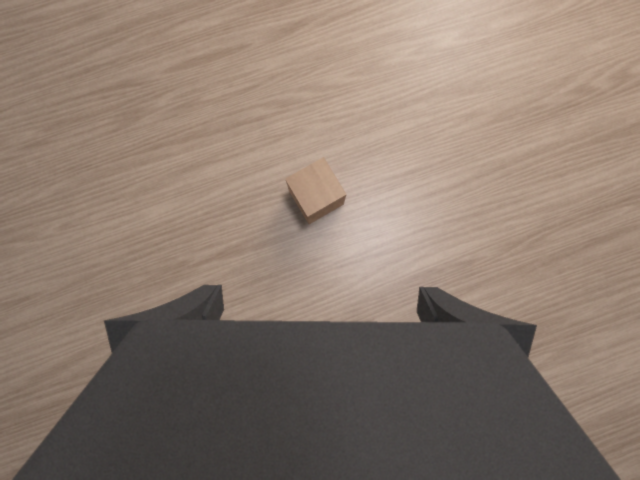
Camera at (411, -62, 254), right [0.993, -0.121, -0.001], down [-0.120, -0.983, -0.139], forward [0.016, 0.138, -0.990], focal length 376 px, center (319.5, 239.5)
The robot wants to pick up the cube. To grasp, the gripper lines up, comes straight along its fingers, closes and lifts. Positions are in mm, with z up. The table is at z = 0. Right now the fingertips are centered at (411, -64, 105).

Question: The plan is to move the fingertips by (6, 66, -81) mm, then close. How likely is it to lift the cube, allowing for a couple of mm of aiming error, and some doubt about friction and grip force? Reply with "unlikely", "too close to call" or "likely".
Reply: too close to call
